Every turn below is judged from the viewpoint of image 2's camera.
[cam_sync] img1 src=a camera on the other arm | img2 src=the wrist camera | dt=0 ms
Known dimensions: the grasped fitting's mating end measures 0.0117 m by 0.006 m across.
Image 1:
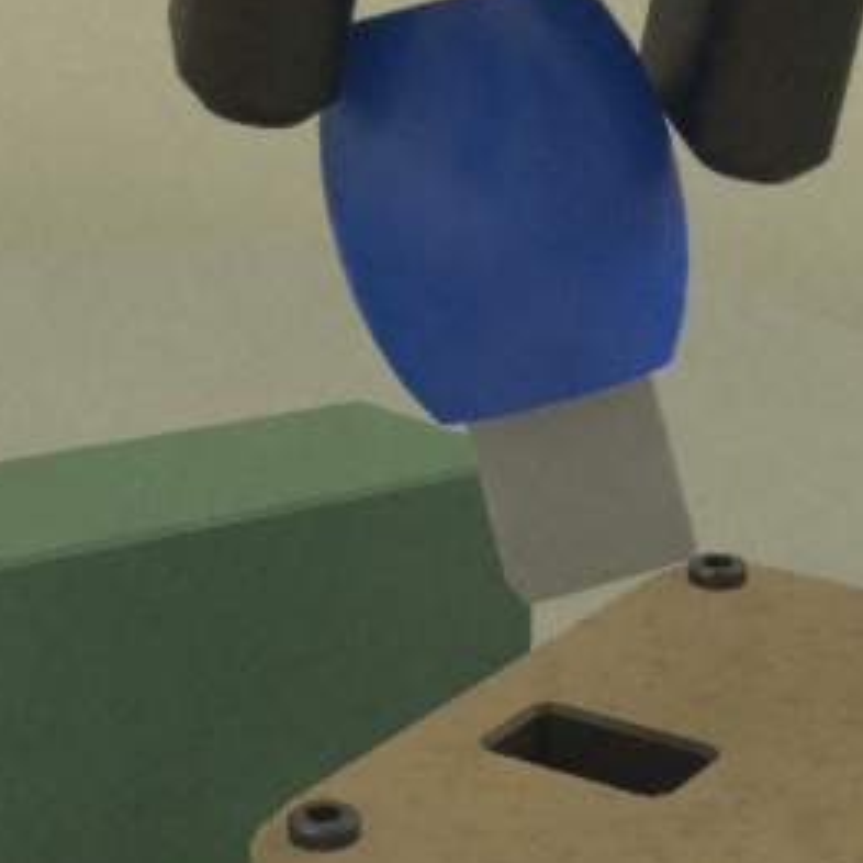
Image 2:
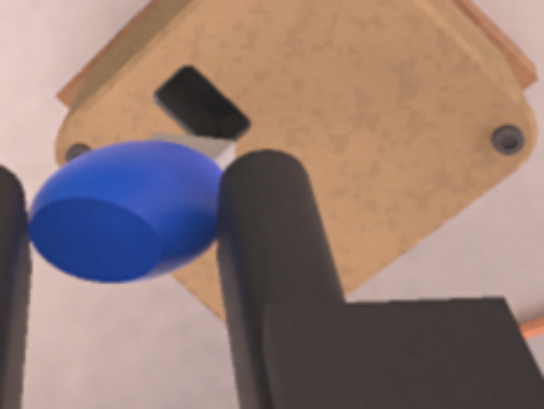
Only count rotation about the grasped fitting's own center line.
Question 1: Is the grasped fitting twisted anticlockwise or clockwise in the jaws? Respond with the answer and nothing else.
Clockwise
